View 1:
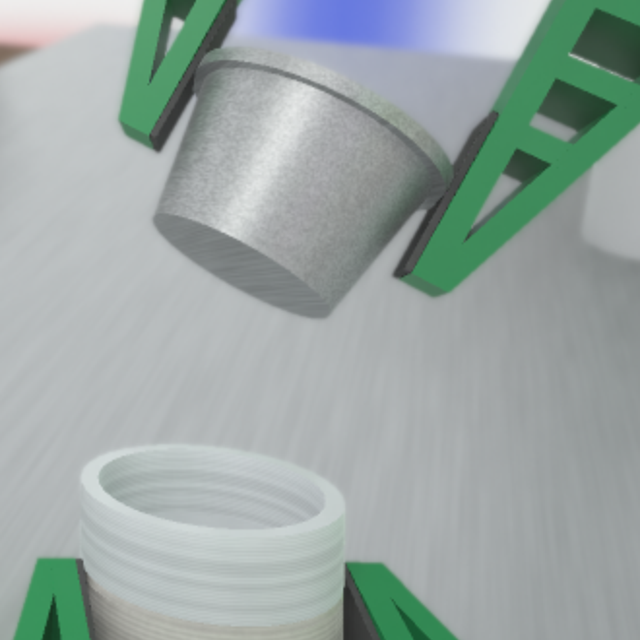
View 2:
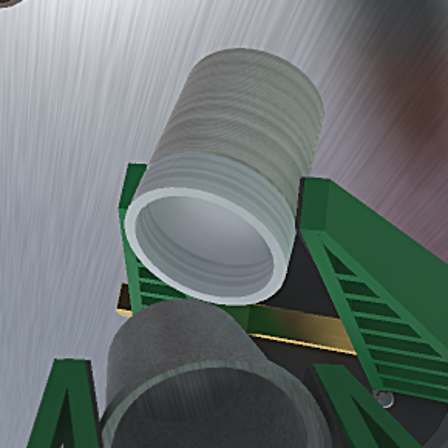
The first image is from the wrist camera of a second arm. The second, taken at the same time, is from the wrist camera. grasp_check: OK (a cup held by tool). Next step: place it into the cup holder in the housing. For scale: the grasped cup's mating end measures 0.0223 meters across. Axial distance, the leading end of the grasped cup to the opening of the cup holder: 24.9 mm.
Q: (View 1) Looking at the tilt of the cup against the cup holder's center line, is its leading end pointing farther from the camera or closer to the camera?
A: Closer
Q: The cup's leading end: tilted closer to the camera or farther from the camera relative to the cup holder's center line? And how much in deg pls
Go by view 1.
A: Closer, 23°
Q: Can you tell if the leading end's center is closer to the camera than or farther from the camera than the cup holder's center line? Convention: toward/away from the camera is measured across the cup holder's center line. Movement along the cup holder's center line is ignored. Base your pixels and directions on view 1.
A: Farther
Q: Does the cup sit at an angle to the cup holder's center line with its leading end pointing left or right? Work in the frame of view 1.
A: Left
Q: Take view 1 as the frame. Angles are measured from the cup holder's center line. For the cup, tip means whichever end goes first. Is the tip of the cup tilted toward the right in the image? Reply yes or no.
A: no
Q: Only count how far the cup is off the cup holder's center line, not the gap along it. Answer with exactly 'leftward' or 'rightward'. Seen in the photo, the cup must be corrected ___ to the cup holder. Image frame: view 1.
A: leftward
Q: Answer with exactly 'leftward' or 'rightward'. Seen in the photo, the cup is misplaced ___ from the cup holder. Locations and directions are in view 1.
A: rightward
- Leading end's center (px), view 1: [237, 266]
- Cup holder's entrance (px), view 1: [208, 485]
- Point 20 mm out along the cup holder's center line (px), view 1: [212, 311]
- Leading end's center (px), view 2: [178, 361]
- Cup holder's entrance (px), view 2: [201, 248]
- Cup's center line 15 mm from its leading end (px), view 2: [203, 434]
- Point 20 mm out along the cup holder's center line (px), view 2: [169, 340]
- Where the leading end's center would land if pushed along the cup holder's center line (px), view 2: [218, 242]
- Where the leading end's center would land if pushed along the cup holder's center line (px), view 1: [233, 479]
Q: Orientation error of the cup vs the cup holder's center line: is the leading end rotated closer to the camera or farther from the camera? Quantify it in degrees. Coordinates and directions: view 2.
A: Farther, 26°
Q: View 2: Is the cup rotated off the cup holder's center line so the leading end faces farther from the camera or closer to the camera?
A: Farther
